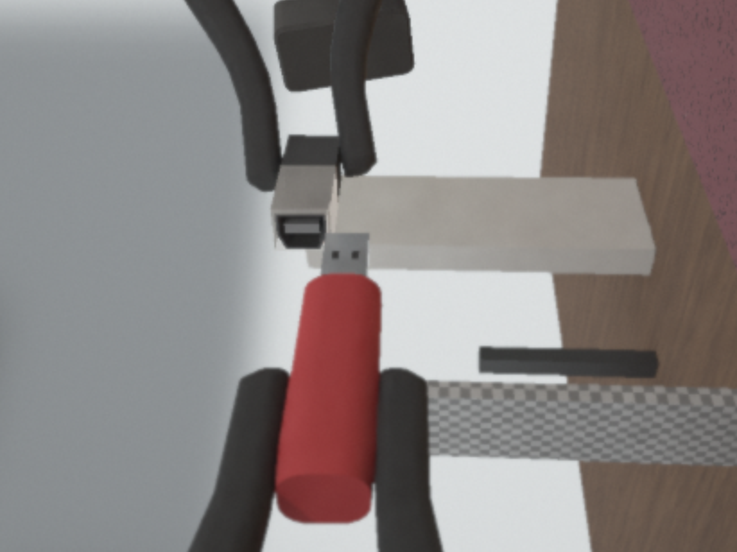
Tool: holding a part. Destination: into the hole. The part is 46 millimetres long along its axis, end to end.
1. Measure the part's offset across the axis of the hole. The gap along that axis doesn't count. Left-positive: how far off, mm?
-9.0 mm
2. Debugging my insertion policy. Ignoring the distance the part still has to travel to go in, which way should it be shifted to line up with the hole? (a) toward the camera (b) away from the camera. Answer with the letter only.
a
